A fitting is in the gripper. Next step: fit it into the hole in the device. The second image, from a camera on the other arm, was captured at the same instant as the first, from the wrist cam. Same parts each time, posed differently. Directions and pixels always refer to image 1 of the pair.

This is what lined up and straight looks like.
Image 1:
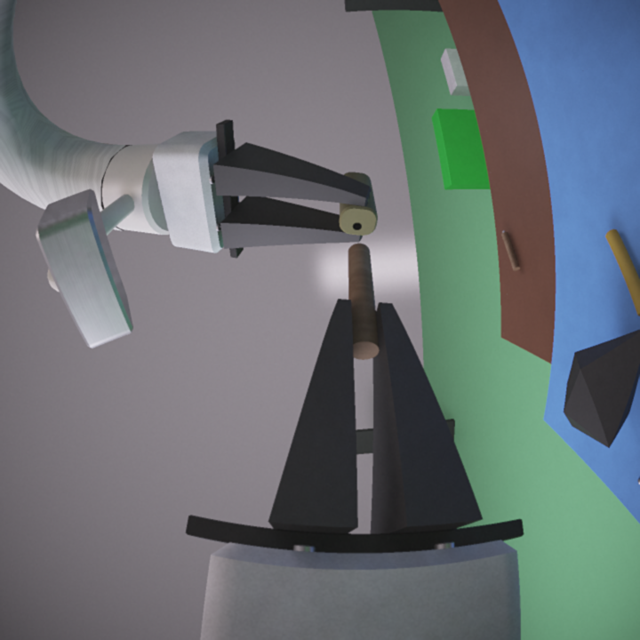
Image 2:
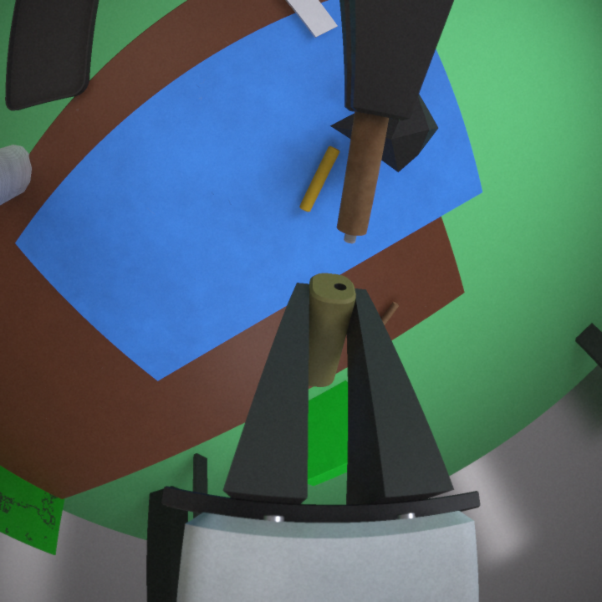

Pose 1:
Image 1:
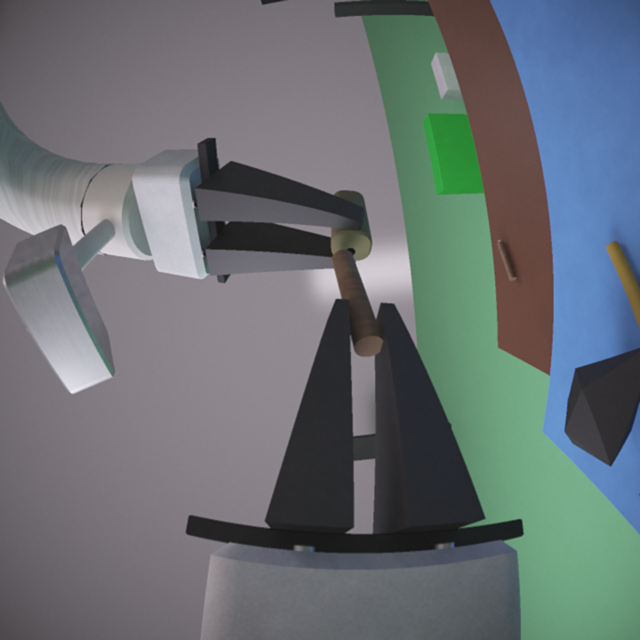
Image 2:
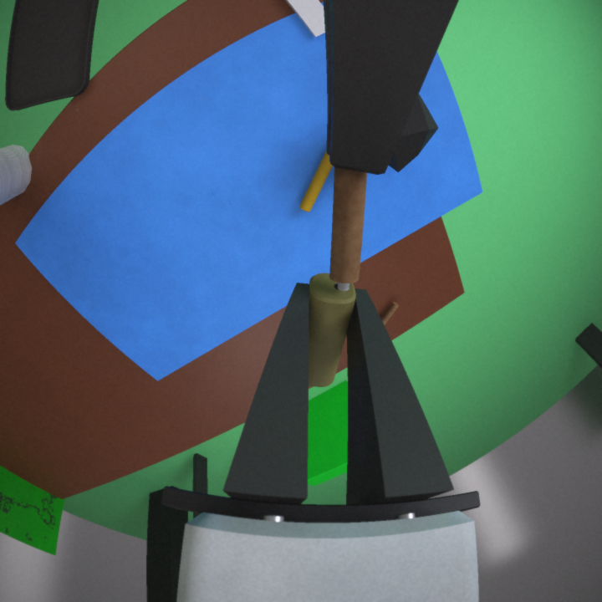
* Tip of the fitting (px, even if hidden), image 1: (341, 254)
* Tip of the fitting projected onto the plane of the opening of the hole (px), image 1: (341, 251)
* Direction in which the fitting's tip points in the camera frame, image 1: [-0.10, -0.66, 0.74]

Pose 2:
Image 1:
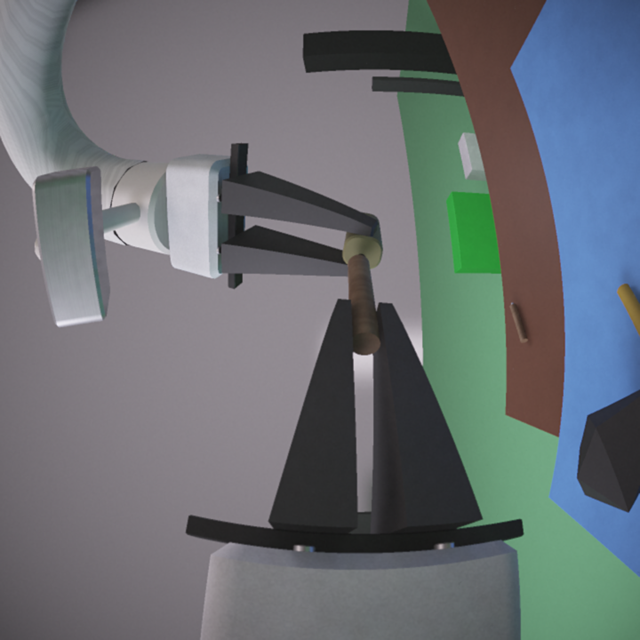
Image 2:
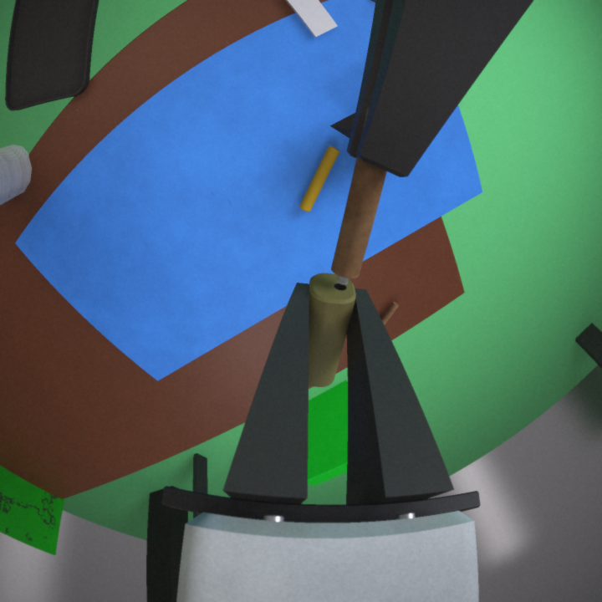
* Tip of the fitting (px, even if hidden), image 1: (358, 260)
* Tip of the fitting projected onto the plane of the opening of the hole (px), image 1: (358, 257)
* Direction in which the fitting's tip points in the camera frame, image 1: [0.06, -0.61, 0.79]
